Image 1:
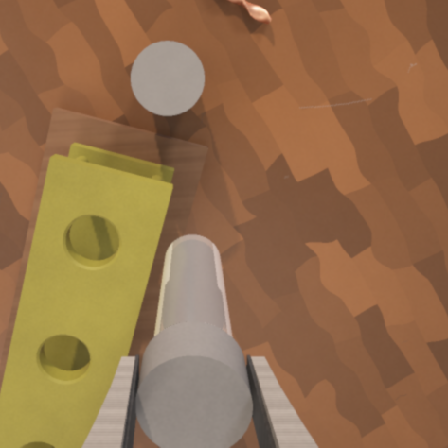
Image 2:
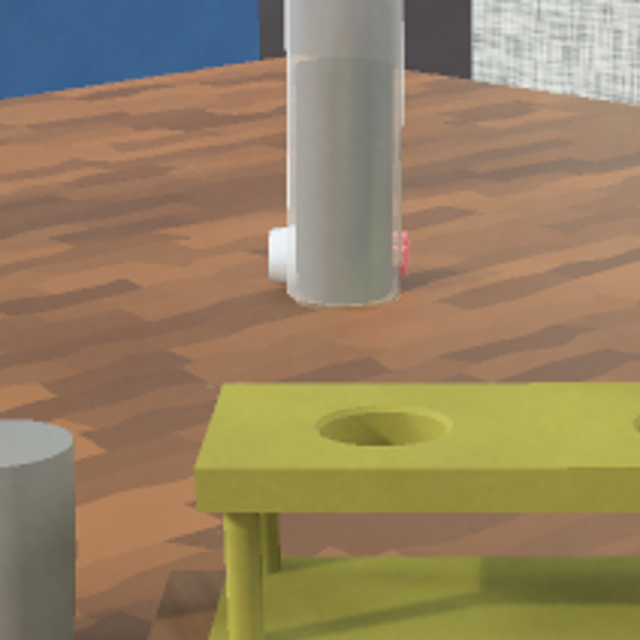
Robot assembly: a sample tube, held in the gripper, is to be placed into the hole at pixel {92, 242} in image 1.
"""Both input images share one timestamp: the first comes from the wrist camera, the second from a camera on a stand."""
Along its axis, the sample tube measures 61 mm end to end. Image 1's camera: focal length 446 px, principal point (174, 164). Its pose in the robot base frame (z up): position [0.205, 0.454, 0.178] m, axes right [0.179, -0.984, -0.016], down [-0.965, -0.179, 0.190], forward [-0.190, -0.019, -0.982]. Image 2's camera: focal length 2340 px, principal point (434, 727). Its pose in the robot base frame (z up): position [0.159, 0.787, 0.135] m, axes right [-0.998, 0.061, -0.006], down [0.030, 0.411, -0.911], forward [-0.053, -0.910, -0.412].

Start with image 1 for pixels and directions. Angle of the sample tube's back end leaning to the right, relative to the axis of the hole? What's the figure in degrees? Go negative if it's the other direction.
-1

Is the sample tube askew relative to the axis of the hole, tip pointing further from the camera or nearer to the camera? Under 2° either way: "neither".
neither
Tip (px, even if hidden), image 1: (192, 259)
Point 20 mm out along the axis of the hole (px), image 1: (78, 268)
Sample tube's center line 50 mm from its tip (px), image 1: (193, 365)
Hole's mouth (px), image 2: (383, 425)
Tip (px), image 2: (344, 298)
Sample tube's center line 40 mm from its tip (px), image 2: (344, 21)
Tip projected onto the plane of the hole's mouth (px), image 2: (345, 362)
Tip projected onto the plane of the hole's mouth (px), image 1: (191, 247)

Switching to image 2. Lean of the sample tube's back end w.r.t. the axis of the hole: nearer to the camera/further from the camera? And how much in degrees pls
Nearer, 1°
